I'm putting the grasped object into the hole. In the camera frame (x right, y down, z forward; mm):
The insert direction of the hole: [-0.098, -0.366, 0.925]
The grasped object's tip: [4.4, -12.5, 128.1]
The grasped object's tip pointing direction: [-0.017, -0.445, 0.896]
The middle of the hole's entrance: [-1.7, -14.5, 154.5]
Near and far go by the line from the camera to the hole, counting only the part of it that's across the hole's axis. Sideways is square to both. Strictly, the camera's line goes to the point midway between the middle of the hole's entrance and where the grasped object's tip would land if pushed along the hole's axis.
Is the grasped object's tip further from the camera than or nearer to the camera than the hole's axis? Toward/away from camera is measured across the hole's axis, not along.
Nearer
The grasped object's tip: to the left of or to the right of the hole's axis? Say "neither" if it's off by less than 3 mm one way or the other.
Right
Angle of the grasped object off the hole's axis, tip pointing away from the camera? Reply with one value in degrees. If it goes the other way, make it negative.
-3
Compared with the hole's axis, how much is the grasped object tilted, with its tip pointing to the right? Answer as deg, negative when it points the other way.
6
